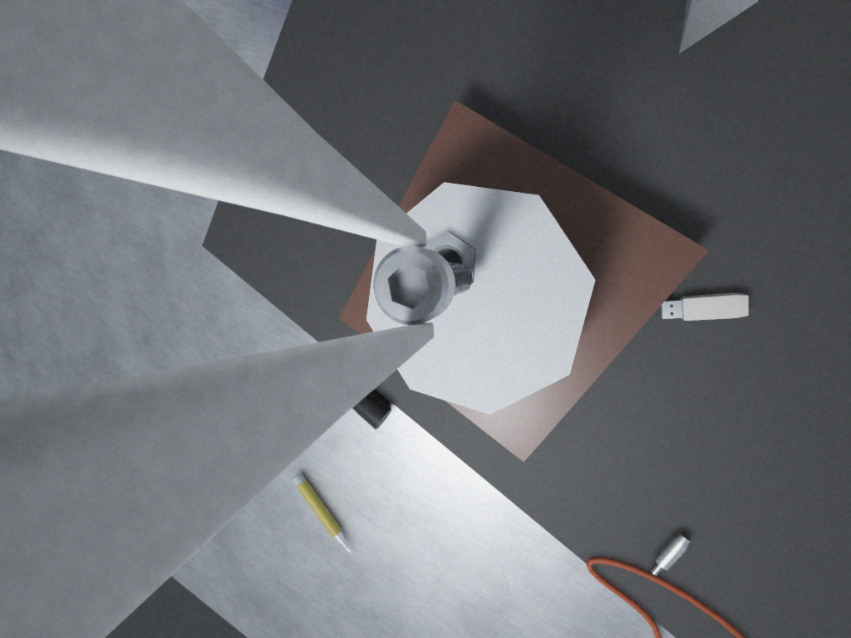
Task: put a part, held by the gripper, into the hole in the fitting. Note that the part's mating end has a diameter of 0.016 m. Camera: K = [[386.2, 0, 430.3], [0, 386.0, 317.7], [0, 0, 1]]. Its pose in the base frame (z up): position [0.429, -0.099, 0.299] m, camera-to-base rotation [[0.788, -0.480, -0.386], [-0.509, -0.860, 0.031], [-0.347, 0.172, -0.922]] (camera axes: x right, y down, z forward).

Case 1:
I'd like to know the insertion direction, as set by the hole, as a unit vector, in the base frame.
[0.00, 0.00, -1.00]
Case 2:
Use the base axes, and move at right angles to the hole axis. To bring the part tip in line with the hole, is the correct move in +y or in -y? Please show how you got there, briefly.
Move down in the image ≈ -8.7 mm, along [-0.35, -0.94, 0.00]
Move away from the camera ≈ 9.3 mm, along [-0.94, 0.35, 0.00]
y: -8.7 × -0.94 + 9.3 × 0.35 = 11.4 mm
Answer: +y
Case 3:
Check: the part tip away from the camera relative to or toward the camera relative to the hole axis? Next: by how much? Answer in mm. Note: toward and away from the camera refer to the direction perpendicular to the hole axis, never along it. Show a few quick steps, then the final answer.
Tip at (457, 279), hole at (445, 264)
Gap along the axis ≈ 14.0 mm
Pushed straight in, it lands at (464, 277)
Its miss has a component of 16.4 px toward the camera
Scale that way ≈ 1.77 px/mm
Offset = 16.4 / 1.77 = 9.3 mm
Answer: 9.3 mm toward
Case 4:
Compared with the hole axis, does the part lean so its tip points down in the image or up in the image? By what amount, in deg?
2° down
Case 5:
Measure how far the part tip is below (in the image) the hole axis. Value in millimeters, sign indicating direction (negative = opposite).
8.7
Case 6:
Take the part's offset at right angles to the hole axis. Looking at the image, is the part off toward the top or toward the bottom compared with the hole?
It's off toward the bottom of the image.
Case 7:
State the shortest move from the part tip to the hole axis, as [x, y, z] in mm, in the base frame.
[-5.6, 11.4, 0.0]
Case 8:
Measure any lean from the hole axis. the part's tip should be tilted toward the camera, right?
yes
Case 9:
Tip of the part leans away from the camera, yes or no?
Yes
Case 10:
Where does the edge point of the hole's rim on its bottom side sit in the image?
(448, 280)
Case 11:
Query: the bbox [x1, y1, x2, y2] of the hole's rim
[430, 248, 461, 280]
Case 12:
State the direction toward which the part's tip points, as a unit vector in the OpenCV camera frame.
[0.26, -0.12, 0.96]
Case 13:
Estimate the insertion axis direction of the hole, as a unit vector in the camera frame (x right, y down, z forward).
[0.35, -0.17, 0.92]
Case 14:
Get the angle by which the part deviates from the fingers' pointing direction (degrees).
6
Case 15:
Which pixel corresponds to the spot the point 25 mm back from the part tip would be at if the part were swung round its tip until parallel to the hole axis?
(441, 283)
